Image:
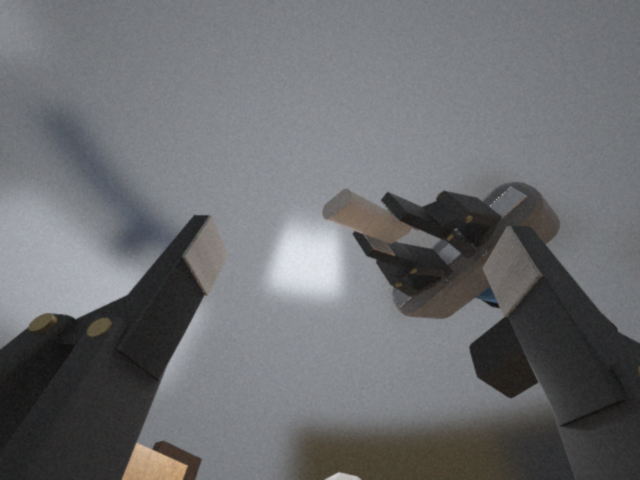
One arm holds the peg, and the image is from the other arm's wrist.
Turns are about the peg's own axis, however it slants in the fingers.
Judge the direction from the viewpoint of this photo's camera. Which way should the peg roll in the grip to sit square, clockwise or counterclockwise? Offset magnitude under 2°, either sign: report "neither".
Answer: Counterclockwise
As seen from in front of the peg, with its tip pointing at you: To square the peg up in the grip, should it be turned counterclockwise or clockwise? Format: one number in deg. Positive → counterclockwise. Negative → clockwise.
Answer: 15
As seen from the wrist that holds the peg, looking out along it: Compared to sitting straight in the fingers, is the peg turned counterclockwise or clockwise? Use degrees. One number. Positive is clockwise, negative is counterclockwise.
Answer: -15
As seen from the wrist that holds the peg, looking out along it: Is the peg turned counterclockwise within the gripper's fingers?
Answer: Yes
